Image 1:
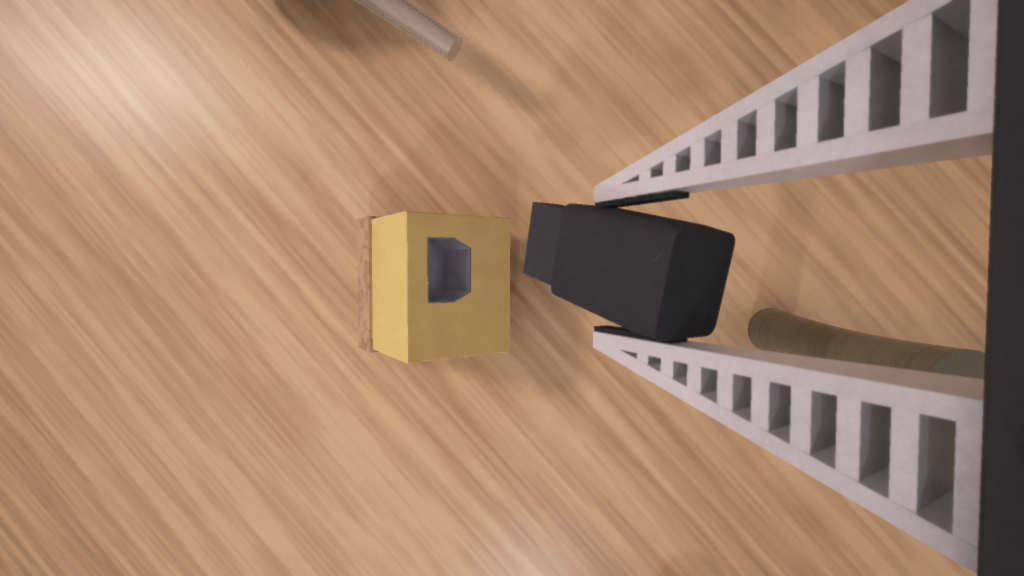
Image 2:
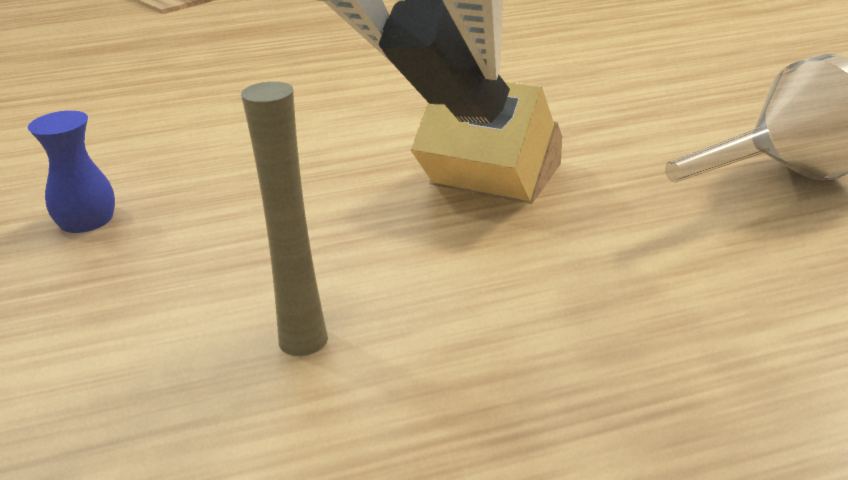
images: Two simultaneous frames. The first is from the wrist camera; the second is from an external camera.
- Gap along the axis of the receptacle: 30.2 mm
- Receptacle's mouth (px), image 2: (490, 110)
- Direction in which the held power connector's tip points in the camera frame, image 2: [0.49, 0.42, 0.76]
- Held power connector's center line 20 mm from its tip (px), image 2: (454, 73)
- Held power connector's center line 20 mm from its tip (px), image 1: (599, 255)
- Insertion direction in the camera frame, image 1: [-0.55, -0.03, 0.83]
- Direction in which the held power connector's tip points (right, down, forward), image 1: [-0.52, -0.26, 0.81]
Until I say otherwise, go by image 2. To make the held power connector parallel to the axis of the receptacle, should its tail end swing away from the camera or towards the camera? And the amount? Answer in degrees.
9° towards
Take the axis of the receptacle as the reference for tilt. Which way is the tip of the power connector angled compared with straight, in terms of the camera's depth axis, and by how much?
Toward the camera, 9°
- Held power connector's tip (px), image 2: (481, 105)
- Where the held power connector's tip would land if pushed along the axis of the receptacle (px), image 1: (489, 243)
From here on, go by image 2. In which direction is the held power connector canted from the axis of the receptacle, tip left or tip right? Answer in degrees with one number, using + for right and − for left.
10
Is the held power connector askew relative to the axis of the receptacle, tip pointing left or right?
Right
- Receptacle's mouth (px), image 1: (449, 270)
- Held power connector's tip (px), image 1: (548, 238)
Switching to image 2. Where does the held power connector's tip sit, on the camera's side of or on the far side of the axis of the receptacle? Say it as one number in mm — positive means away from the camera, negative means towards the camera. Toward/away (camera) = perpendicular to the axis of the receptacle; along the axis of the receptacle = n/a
-15.9
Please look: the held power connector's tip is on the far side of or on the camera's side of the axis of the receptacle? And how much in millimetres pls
15.9 mm to the camera's side
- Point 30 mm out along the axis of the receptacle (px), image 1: (503, 270)
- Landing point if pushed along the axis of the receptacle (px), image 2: (500, 145)
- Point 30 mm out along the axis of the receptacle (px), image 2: (471, 68)
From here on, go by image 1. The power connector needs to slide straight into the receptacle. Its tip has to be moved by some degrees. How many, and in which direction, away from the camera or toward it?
2 degrees, toward the camera.
